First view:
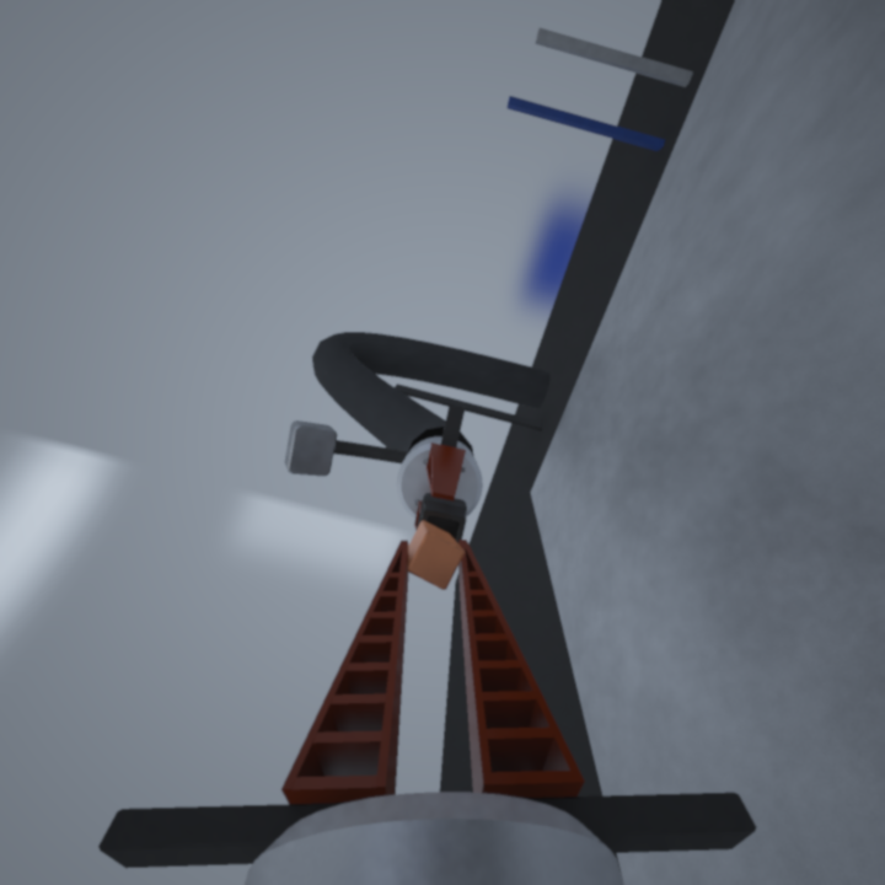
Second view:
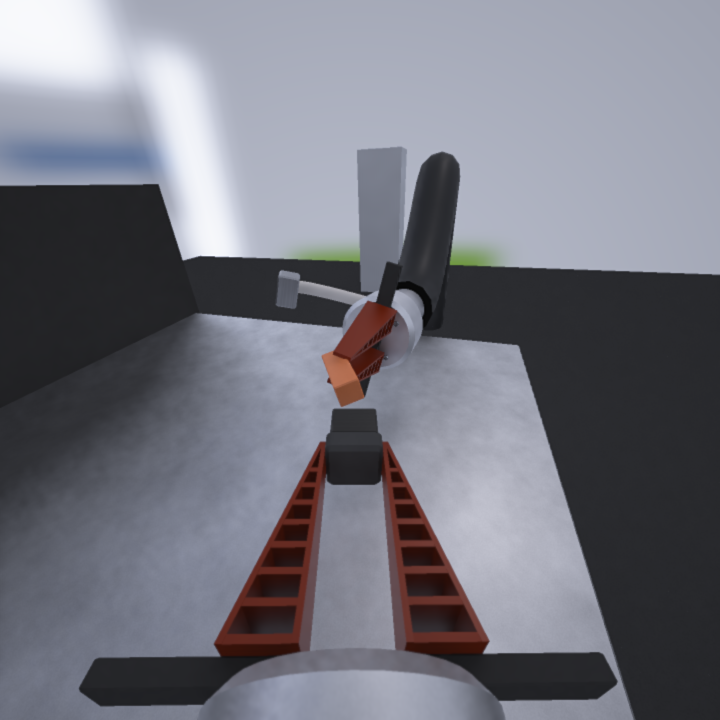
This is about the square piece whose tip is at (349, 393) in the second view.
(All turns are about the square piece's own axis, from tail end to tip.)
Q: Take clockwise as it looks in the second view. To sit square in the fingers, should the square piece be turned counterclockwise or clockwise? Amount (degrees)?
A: clockwise, 28 degrees
